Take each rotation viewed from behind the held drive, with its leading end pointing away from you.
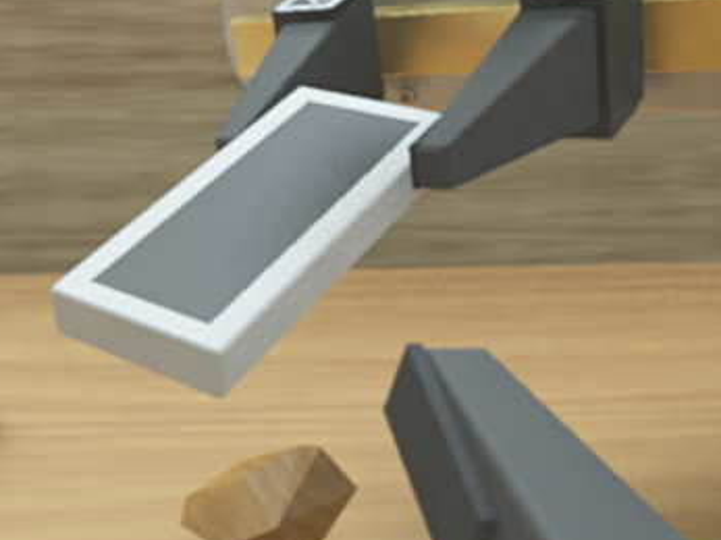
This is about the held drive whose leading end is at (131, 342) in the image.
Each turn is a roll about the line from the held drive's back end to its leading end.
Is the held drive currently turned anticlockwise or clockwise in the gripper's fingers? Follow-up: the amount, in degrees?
Anticlockwise, 11 degrees

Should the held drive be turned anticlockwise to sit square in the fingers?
No
